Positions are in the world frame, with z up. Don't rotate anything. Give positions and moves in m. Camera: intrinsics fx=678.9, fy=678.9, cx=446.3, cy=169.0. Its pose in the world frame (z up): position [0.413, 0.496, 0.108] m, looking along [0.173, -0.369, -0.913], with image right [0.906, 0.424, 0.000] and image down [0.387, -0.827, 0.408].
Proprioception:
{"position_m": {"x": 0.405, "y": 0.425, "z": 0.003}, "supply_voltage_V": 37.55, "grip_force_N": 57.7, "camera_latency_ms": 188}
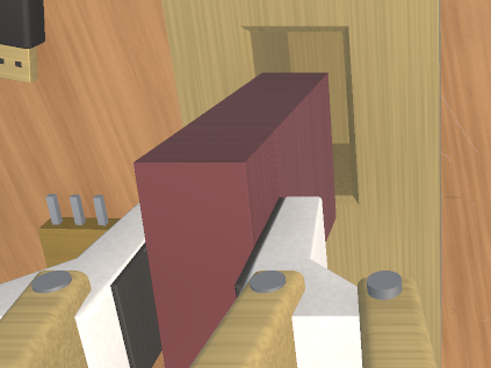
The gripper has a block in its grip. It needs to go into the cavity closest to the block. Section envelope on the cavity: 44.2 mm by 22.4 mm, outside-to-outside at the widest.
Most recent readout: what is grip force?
57.7 N

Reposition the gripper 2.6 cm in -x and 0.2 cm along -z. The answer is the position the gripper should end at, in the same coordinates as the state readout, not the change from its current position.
{"x": 0.379, "y": 0.425, "z": 0.001}

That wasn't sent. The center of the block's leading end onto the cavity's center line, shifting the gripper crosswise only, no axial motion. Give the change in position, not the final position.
{"x": -0.002, "y": 0.005, "z": 0.000}
